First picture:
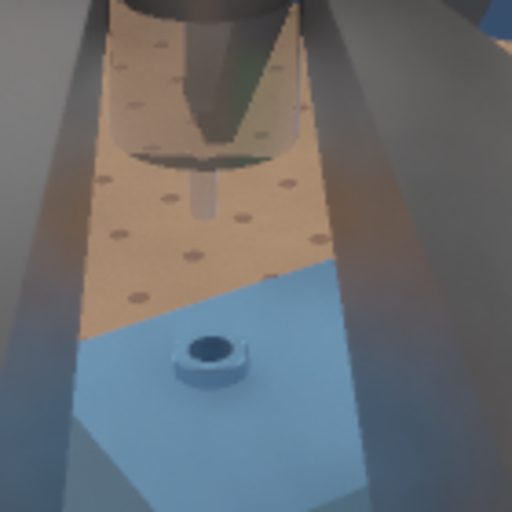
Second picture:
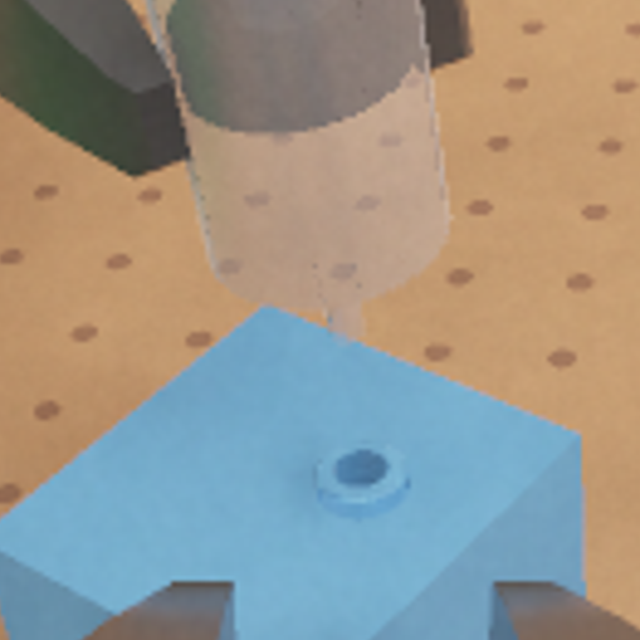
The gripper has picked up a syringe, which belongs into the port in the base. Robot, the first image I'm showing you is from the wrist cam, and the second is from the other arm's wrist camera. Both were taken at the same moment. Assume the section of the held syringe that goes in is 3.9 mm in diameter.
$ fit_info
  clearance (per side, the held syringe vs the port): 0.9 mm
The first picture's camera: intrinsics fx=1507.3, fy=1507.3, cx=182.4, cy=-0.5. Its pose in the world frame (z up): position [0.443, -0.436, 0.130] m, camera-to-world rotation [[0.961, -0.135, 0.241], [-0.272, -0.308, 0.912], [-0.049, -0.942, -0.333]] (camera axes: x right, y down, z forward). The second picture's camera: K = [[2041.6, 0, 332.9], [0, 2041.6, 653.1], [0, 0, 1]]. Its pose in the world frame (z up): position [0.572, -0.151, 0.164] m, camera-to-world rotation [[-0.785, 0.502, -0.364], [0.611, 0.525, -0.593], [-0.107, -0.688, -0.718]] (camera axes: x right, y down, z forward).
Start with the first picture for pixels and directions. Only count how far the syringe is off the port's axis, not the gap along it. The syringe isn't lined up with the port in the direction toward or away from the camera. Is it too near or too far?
Too far

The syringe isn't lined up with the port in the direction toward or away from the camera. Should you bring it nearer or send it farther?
Nearer

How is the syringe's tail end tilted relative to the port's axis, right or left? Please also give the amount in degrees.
3° right
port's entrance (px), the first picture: (210, 348)
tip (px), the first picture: (203, 214)
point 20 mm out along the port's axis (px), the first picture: (203, 203)
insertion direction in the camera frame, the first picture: [0.05, 0.94, 0.33]
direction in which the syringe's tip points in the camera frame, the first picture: [0.00, 0.94, 0.35]
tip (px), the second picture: (347, 333)
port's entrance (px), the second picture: (360, 468)
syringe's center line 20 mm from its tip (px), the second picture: (313, 153)
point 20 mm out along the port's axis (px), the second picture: (339, 309)
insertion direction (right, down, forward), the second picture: [0.11, 0.69, 0.72]
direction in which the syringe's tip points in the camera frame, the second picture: [0.16, 0.68, 0.72]
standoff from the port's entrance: 17.9 mm
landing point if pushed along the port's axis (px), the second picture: (365, 475)
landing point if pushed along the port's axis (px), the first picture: (209, 343)
